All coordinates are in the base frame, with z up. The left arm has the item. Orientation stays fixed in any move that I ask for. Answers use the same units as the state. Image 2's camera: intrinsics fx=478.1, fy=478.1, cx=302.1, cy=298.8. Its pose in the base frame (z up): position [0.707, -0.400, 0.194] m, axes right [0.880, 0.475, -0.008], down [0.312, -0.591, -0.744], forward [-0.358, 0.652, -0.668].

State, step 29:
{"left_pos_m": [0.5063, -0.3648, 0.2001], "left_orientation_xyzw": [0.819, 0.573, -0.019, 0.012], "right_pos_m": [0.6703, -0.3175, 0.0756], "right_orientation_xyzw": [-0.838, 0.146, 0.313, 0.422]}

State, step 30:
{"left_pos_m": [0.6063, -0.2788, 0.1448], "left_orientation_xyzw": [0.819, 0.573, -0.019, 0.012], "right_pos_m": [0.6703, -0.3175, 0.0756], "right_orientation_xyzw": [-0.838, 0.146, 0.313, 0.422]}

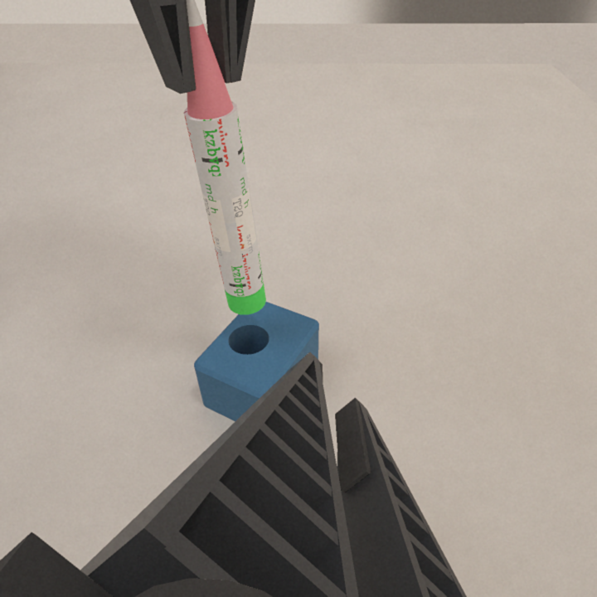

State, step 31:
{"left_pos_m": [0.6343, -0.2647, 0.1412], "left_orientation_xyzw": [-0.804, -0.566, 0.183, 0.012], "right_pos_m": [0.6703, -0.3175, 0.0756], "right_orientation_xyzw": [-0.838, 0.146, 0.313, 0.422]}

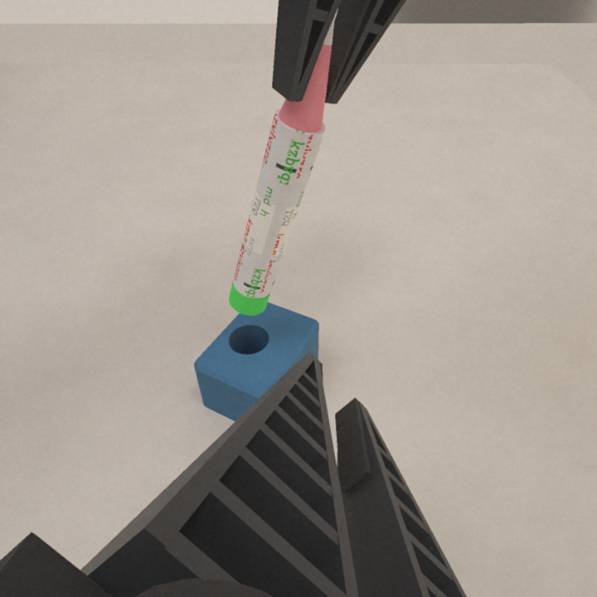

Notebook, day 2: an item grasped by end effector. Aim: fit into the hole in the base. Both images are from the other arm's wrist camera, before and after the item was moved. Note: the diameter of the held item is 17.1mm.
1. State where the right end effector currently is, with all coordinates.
[0.6703, -0.3175, 0.0756]
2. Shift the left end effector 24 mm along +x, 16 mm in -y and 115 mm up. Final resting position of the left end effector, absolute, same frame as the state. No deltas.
[0.6583, -0.2807, 0.2562]
